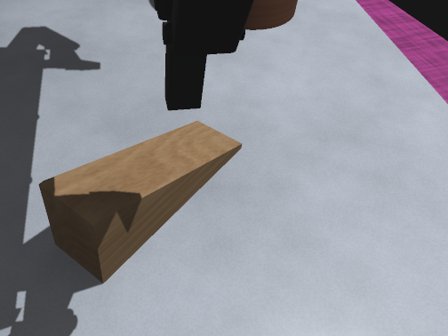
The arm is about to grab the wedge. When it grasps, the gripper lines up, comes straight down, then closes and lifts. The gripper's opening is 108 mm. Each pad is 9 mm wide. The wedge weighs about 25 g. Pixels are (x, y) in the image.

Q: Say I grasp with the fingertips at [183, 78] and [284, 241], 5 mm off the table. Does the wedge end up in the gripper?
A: No.
